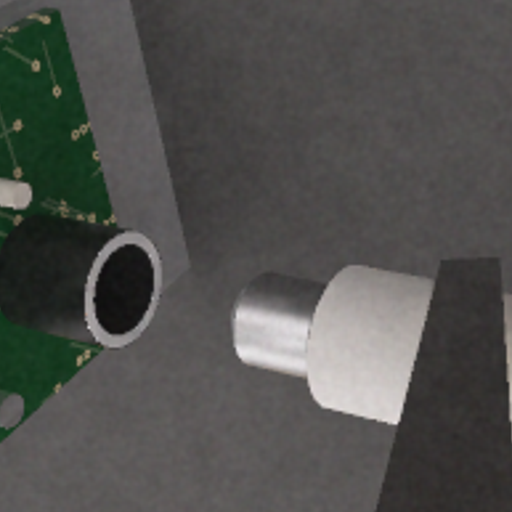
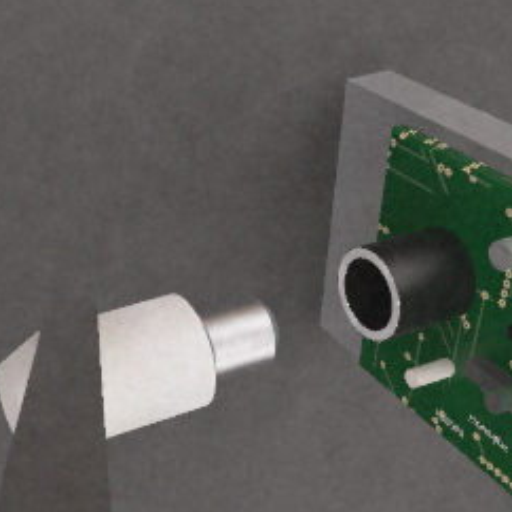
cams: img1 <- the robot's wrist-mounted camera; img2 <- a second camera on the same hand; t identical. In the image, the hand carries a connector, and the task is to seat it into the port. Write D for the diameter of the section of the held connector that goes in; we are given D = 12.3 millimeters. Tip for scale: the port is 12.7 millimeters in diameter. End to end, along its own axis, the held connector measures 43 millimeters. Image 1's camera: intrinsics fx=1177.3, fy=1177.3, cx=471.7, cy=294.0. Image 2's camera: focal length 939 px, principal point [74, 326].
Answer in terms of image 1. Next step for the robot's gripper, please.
It's lined up and straight, so slide it straight in.
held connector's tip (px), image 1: [249, 316]
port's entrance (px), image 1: [124, 289]
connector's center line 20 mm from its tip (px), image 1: [387, 345]
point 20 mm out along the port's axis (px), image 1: [250, 317]
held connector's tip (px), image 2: [263, 326]
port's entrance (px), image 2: [367, 294]
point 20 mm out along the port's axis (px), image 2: [263, 325]
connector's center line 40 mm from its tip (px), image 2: [29, 397]
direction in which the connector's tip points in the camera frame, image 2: [0.92, -0.26, 0.29]
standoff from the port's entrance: 19.9 mm
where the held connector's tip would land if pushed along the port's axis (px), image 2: [367, 295]
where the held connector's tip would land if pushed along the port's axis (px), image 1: [124, 288]
